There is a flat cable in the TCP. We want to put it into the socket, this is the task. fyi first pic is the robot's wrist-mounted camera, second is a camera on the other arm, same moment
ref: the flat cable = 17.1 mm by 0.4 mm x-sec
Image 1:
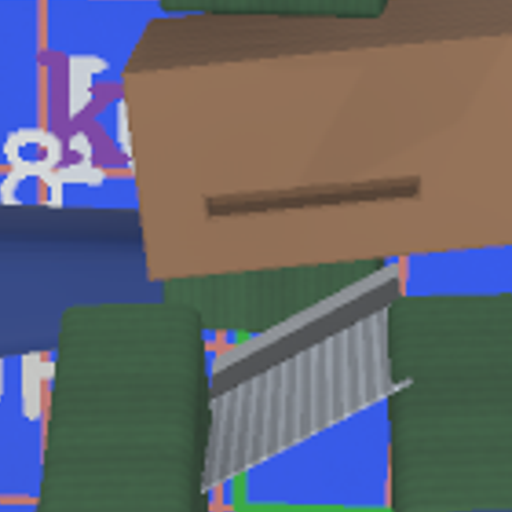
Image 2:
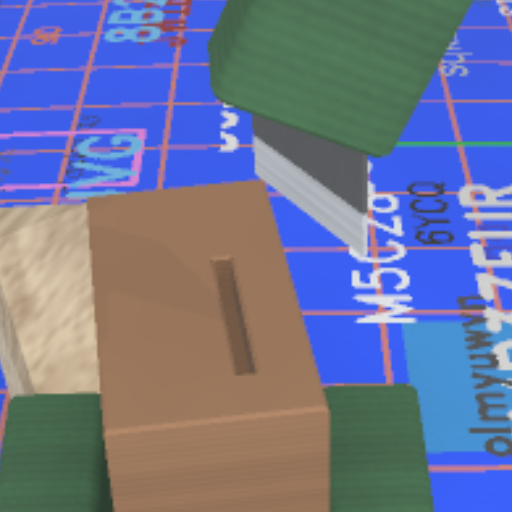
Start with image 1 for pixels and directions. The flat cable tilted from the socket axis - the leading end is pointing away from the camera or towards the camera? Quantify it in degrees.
away, 1 degree

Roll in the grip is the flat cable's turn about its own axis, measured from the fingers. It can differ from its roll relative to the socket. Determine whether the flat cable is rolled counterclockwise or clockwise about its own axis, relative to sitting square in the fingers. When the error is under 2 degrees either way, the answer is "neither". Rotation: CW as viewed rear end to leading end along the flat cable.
counterclockwise

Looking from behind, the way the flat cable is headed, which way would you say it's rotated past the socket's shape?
Counterclockwise.

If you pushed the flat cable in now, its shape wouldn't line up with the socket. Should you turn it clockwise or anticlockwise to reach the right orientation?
Turn it clockwise.

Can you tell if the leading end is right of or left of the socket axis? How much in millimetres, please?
left, 0.2 mm

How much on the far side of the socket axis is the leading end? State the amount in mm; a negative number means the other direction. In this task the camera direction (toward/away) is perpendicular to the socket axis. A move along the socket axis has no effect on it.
6.9

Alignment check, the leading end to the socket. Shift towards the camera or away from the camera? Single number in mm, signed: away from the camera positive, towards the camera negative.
-6.9
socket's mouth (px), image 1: (312, 198)
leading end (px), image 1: (305, 312)
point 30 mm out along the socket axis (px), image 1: (308, 311)
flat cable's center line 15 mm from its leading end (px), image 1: (303, 374)
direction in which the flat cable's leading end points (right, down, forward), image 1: [-0.02, -0.32, 0.95]
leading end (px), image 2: (308, 212)
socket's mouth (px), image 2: (233, 311)
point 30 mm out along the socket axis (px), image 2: (217, 0)
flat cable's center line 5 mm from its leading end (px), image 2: (306, 161)
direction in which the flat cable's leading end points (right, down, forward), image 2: [0.04, 0.77, 0.64]
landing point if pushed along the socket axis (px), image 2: (309, 311)
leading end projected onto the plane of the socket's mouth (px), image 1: (306, 274)

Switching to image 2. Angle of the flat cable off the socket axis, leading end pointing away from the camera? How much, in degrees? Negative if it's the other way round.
0

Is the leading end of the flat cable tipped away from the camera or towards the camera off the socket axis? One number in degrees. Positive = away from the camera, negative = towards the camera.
0
